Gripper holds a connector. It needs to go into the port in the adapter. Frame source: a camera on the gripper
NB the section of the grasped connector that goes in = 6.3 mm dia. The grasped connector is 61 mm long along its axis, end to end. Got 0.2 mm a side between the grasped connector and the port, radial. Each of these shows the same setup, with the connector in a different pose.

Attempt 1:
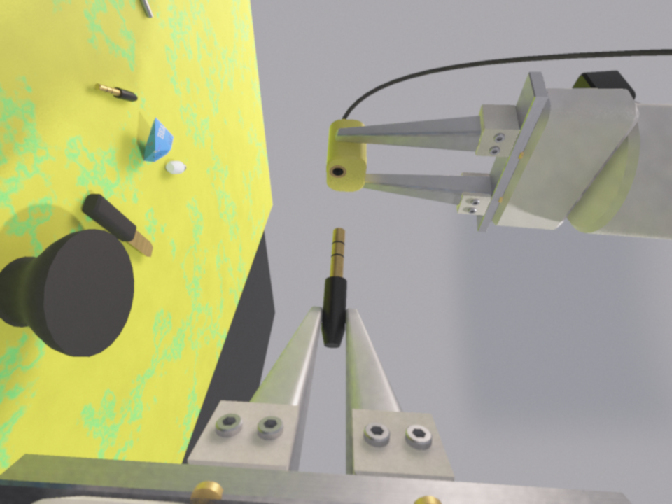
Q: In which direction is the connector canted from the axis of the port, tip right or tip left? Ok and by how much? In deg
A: Right, 1°

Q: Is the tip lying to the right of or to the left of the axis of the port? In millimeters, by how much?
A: Right, 2.1 mm
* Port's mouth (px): [338, 171]
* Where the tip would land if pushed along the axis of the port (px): [341, 168]
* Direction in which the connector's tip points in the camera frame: [0.05, -0.84, 0.53]

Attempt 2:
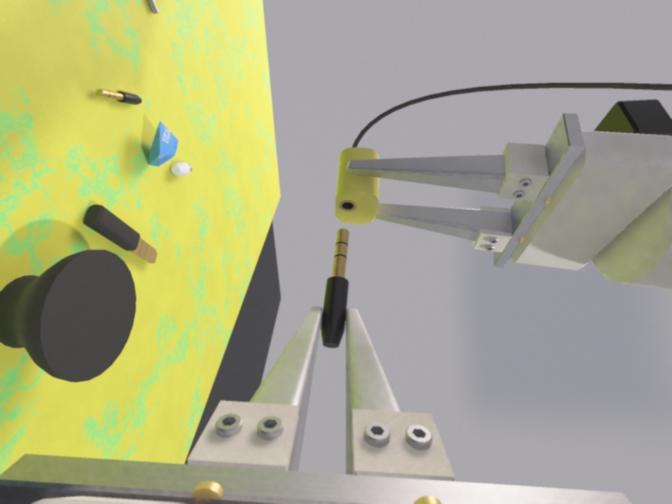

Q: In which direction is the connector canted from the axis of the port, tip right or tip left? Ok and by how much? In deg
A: Right, 2°

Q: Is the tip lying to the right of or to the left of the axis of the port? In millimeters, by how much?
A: Left, 1.4 mm
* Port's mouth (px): [347, 205]
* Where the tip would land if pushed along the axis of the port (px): [345, 201]
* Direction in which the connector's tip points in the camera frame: [0.10, -0.83, 0.54]
